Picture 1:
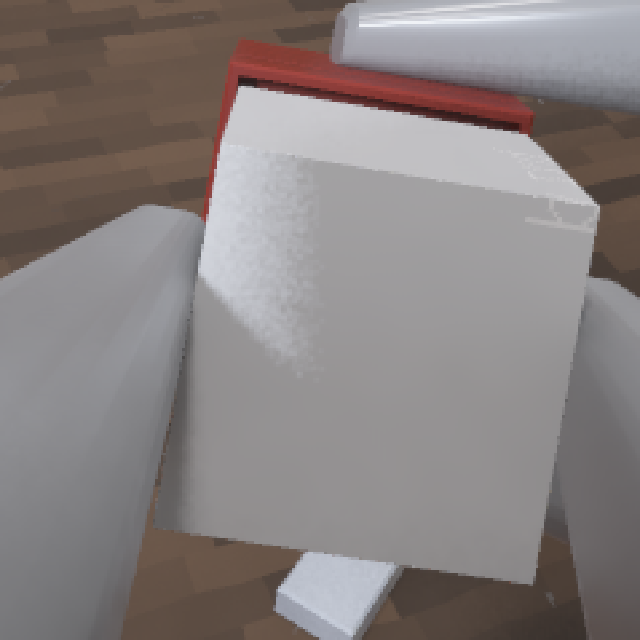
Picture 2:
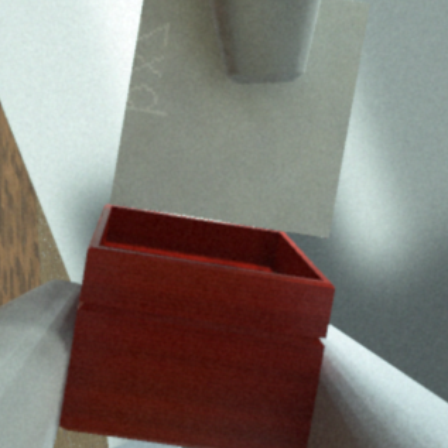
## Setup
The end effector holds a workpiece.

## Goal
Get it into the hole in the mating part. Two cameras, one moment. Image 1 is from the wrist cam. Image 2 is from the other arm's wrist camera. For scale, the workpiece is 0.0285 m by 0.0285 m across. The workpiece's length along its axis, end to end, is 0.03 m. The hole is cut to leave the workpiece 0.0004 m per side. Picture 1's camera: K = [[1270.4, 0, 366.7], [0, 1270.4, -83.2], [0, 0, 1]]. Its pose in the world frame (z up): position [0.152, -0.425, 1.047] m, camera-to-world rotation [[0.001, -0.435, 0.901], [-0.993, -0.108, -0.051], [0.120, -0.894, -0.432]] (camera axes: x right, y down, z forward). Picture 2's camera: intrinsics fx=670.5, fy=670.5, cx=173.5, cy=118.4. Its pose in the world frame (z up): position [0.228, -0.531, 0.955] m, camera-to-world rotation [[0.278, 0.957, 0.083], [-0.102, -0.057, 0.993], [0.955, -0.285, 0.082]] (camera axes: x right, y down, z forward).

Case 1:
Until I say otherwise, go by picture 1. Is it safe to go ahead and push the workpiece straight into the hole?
Yes. It's lined up and straight, so guide it straight in.
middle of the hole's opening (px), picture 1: (355, 241)
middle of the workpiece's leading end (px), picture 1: (358, 253)
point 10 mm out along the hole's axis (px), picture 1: (360, 268)
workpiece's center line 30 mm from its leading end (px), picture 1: (377, 363)
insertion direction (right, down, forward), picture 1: [-0.05, 0.00, 1.00]
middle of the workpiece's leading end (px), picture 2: (210, 202)
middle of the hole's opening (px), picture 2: (202, 238)
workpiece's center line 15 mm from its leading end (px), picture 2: (226, 102)
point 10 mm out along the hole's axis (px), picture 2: (213, 172)
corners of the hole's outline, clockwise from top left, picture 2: (111, 205), (279, 232), (323, 281), (98, 246)
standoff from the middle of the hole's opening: 5.5 mm
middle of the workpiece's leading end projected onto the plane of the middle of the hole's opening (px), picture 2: (203, 238)
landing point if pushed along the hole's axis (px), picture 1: (356, 239)
